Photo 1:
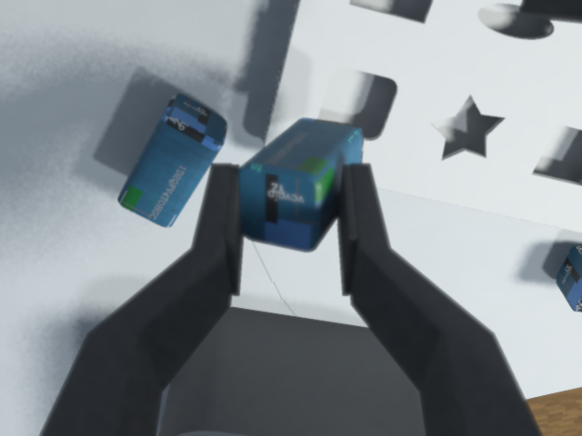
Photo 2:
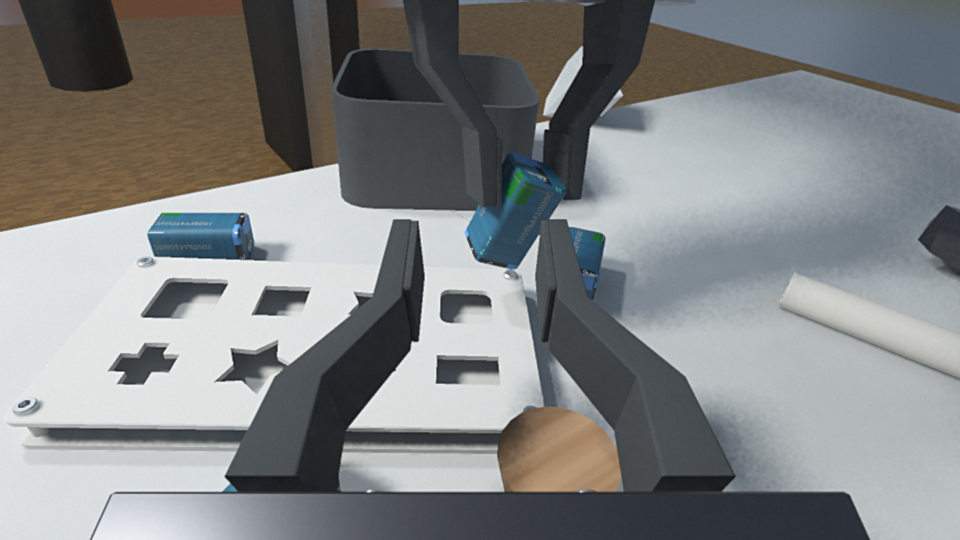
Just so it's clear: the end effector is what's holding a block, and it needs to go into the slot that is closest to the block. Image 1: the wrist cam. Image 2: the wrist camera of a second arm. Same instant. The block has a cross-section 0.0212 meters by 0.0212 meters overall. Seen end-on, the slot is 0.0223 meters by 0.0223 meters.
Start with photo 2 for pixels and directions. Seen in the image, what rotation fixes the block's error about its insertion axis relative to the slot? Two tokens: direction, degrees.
clockwise 14
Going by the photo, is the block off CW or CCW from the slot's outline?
It's off 14° CCW.
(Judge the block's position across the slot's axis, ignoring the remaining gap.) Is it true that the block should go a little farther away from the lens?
No
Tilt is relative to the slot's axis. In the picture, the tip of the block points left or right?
left
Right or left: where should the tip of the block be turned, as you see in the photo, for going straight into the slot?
right
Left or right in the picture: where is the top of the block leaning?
Right
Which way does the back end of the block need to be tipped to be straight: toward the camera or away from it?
The back end needs to be tipped toward the camera.
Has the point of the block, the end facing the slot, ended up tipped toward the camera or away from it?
Toward the camera
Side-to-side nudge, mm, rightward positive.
-8 mm
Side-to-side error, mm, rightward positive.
8 mm
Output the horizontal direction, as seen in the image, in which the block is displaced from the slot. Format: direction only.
right
